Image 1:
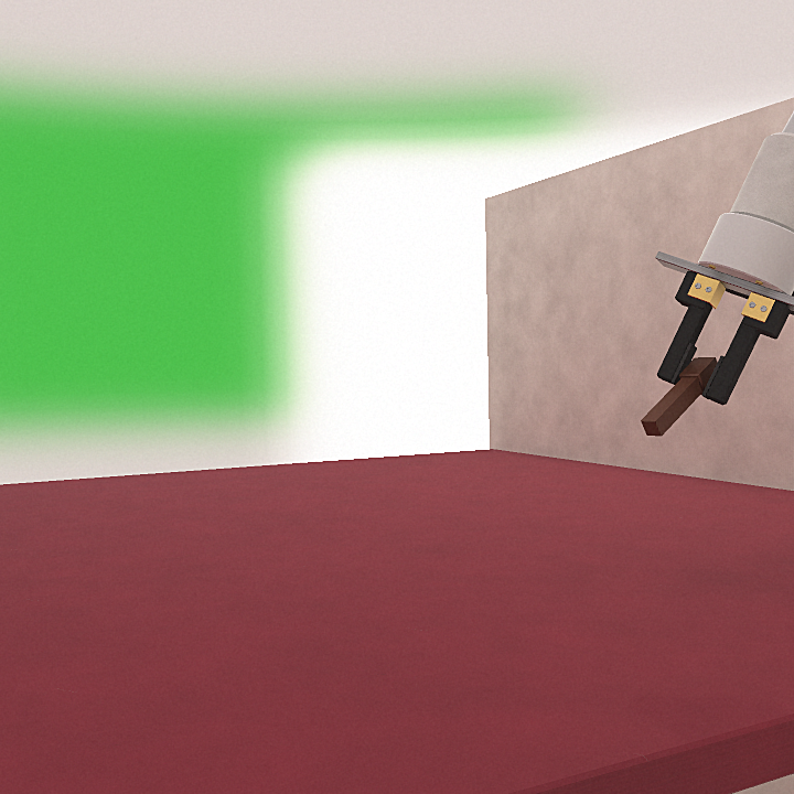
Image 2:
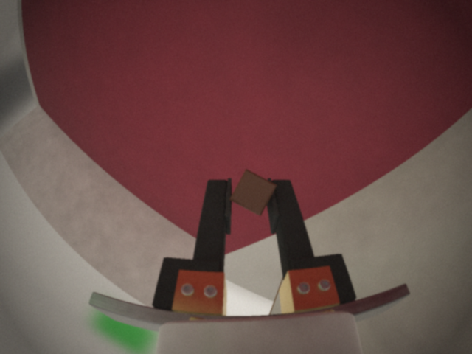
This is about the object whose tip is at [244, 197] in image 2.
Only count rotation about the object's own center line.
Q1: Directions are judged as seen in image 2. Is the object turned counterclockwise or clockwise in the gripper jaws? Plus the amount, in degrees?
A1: clockwise, 28°
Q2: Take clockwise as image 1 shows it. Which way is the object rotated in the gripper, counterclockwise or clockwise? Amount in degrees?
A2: counterclockwise, 28°
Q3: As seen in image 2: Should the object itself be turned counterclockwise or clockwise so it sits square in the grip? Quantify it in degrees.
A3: counterclockwise, 28°
